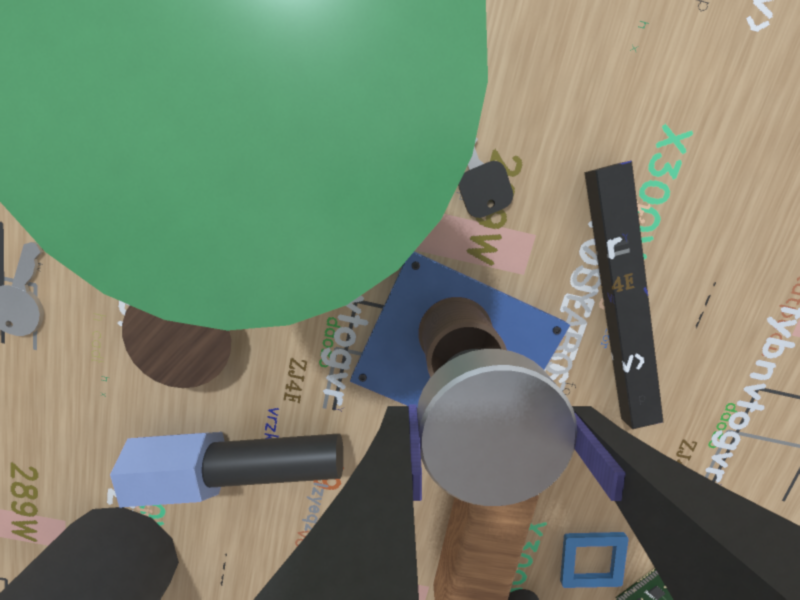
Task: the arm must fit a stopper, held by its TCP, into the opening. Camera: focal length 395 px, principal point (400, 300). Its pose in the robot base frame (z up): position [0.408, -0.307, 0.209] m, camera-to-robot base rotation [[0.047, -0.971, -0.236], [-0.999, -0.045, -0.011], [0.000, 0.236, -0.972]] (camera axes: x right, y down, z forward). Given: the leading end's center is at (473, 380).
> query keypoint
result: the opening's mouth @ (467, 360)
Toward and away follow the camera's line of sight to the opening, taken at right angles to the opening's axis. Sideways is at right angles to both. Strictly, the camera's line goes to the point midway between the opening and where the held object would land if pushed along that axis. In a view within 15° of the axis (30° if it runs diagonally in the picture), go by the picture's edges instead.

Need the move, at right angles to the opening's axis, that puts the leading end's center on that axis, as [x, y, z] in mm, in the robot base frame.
[-4.2, -3.0, 0.0]

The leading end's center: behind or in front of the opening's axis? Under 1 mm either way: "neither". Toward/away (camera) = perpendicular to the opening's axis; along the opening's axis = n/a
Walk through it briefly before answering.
Leading end at (473, 380), opening at (467, 360)
Gap along the axis ≈ 28.9 mm
Pushed straight in, it lands at (461, 351)
Its miss has a component of 10.9 px toward the viewer
Scale that way ≈ 2.14 px/mm
Offset = 10.9 / 2.14 = 5.1 mm
Answer: in front

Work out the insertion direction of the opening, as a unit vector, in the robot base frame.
[0.00, 0.00, -1.00]

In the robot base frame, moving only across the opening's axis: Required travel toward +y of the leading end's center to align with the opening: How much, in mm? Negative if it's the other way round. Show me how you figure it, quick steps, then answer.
Move to the right ≈ 0.9 mm, along [0.44, -0.90, 0.00]
Move away from the viewer ≈ 5.1 mm, along [-0.90, -0.44, 0.00]
y: 0.9 × -0.9 + 5.1 × -0.44 = -3.1 mm
Answer: -3.1

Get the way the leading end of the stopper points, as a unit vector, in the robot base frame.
[0.00, 0.00, -1.00]

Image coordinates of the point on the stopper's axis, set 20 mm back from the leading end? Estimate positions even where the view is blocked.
(484, 408)

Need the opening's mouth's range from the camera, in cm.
17.7 cm

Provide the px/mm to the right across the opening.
2.3

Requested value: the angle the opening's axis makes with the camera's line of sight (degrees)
24

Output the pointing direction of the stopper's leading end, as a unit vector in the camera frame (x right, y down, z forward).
[0.00, -0.24, 0.97]

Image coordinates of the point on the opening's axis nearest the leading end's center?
(480, 391)

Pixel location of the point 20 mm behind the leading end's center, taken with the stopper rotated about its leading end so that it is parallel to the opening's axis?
(484, 408)
